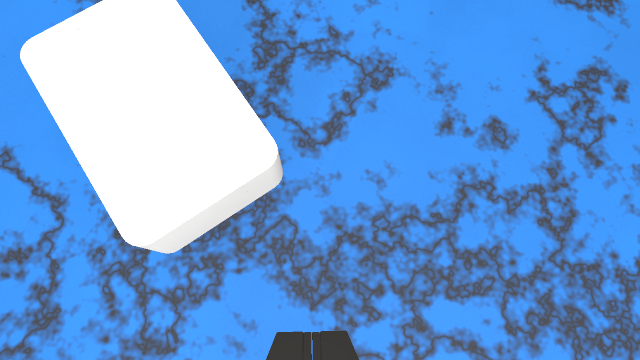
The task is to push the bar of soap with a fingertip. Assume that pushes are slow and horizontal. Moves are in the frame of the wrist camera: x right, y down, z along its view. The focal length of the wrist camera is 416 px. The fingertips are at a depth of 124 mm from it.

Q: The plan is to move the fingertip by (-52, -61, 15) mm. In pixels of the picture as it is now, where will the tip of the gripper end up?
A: (156, 156)

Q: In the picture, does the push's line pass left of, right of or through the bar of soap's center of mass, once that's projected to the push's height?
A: Left of it

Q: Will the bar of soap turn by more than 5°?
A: Yes.

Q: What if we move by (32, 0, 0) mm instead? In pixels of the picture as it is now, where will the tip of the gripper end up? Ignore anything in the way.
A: (421, 357)
